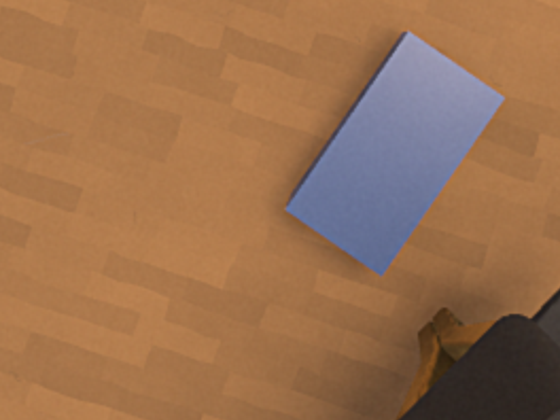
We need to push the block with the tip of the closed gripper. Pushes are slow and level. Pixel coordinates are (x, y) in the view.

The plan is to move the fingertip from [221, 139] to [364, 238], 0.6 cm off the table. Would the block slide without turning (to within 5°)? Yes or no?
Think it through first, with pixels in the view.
In the view, it goes mostly right.
The center of mass is at [392, 148].
The push's line passes below the center of mass.
Pushing right, below the center of mass, turns it counterclockwise.
Answer: No
